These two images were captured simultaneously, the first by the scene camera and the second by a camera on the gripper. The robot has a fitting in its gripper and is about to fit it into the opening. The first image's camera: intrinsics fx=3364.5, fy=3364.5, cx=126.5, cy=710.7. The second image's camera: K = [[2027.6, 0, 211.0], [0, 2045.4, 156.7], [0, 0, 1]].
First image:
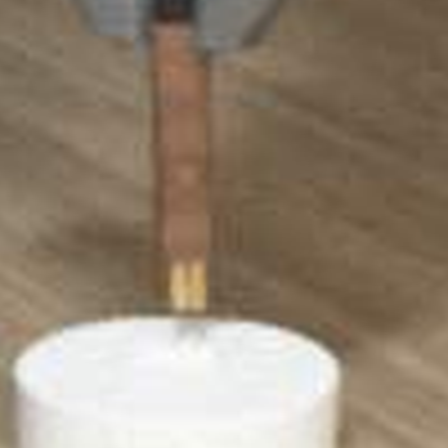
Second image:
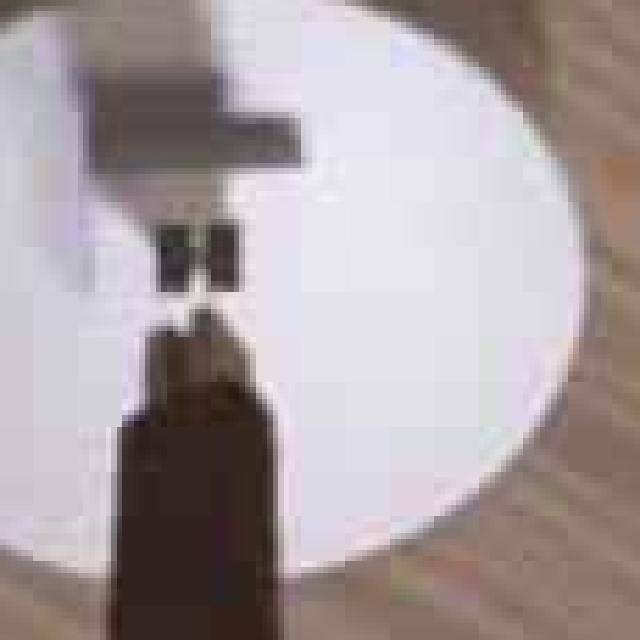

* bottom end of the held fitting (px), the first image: [187, 307]
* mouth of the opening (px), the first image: [192, 335]
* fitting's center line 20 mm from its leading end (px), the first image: [183, 186]
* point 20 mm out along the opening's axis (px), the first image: [193, 215]
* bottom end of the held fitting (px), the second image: [198, 336]
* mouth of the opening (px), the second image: [198, 259]
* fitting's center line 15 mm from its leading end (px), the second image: [195, 509]
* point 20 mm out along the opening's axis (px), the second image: [206, 476]
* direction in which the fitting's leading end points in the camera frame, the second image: [0.01, -0.57, 0.82]
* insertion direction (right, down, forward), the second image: [-0.03, -0.56, 0.83]
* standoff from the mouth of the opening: 5.3 mm
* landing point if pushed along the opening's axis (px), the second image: [196, 284]
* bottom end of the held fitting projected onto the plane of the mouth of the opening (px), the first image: [187, 338]
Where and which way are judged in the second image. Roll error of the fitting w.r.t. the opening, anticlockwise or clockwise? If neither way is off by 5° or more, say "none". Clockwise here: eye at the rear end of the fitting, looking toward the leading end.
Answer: anticlockwise
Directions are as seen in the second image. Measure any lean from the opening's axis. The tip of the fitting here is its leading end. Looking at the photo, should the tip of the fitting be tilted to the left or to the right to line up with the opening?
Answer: To the left.
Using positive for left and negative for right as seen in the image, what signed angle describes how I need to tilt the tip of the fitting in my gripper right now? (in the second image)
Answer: 2°
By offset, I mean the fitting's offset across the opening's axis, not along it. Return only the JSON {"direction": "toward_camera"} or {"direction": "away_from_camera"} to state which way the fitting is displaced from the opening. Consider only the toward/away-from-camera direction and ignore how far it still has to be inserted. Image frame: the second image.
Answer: {"direction": "away_from_camera"}
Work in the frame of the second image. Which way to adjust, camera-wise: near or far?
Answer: Near.
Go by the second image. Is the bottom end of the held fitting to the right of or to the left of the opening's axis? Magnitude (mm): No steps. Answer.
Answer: 0.2 mm left
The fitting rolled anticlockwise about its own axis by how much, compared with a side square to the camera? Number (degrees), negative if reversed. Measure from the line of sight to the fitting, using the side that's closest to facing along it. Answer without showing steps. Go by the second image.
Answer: +33
